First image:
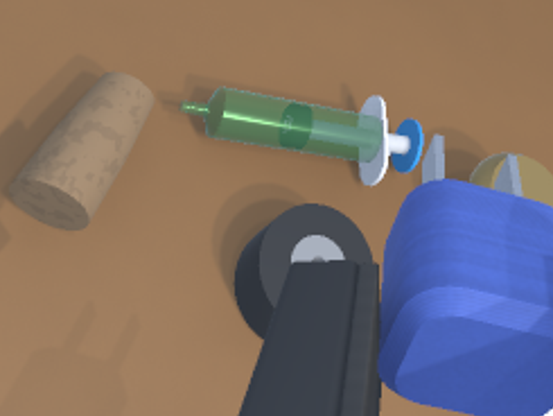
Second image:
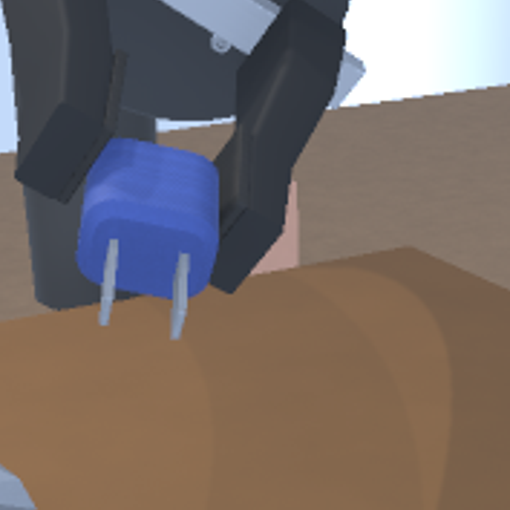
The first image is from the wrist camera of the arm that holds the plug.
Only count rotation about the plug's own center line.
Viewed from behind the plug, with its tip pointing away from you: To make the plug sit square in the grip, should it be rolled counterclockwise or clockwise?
Counterclockwise
